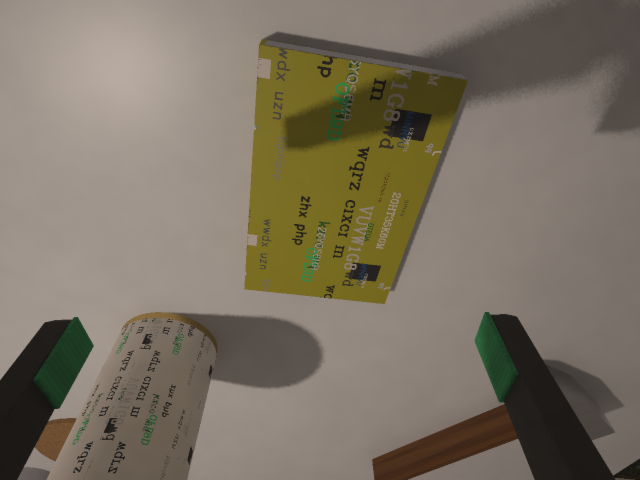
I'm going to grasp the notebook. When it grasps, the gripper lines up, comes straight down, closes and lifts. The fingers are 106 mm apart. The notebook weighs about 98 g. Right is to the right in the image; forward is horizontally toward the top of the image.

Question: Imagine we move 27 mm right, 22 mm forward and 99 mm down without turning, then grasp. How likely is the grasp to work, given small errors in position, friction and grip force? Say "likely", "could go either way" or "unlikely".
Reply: likely
